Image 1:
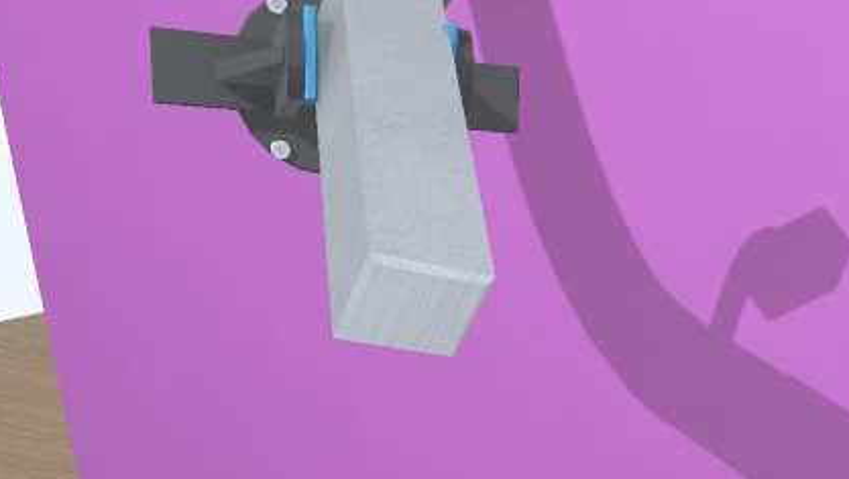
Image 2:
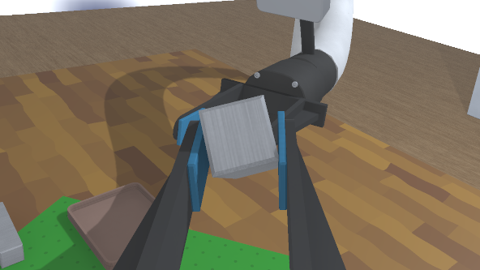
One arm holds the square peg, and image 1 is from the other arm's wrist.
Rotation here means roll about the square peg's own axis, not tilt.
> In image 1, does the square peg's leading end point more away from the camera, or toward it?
toward

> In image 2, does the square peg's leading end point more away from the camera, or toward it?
away

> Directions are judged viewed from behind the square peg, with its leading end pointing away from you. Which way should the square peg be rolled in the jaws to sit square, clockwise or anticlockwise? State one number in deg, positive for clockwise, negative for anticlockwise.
13
